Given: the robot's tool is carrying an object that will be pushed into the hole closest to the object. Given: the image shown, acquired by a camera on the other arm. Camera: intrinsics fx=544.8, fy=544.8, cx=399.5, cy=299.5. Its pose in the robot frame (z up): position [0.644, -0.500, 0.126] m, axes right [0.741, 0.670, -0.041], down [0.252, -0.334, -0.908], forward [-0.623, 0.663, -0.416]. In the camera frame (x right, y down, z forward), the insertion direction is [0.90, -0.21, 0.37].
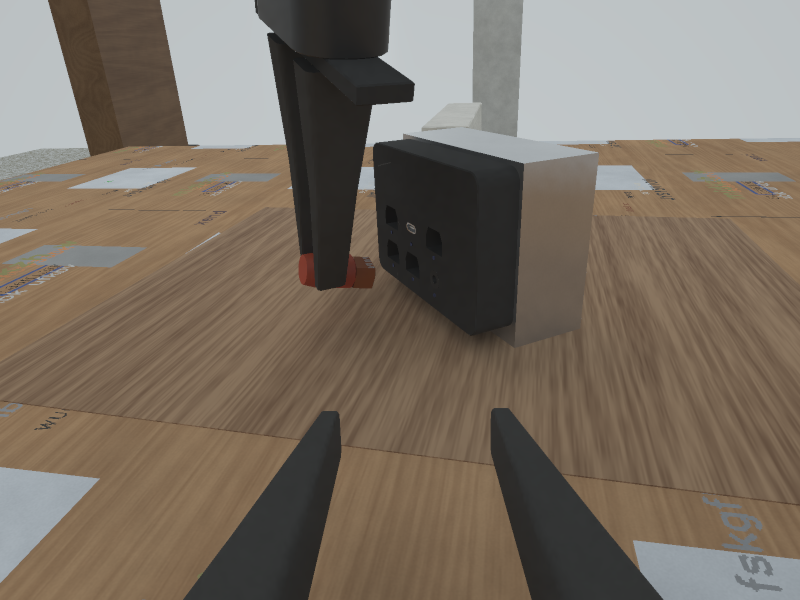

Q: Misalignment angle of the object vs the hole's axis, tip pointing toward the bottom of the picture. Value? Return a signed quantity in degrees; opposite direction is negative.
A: 12

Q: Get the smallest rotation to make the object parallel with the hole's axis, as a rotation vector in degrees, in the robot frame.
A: [12, -5, 1]

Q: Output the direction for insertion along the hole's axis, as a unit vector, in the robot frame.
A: [0.38, 0.92, 0.00]

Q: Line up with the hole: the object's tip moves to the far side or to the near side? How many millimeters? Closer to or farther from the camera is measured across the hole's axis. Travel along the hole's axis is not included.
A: 1 mm to the near side

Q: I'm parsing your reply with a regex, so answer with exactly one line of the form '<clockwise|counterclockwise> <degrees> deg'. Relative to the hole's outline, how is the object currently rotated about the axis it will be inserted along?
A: clockwise 15 deg

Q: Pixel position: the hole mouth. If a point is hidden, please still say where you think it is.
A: [412, 264]

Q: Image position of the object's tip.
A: [370, 271]

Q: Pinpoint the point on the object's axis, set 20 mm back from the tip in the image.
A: [332, 270]

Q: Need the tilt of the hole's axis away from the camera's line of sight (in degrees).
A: 66

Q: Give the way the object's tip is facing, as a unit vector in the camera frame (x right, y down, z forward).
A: [0.89, 0.00, 0.45]

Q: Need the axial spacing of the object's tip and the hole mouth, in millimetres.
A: 23

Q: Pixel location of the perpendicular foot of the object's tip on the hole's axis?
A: [371, 272]
